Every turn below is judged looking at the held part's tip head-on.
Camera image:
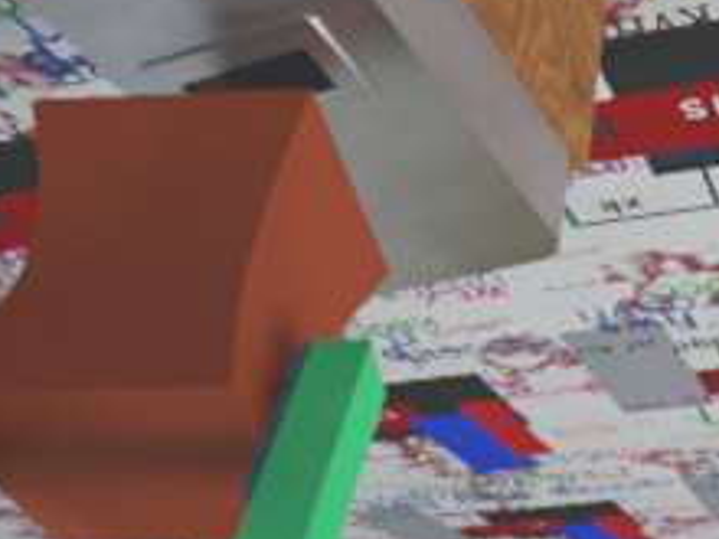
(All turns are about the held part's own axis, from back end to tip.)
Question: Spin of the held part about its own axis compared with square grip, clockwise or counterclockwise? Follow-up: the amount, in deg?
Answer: 2.3° clockwise
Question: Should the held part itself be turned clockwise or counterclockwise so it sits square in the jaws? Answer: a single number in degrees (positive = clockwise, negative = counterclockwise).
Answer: -2.3
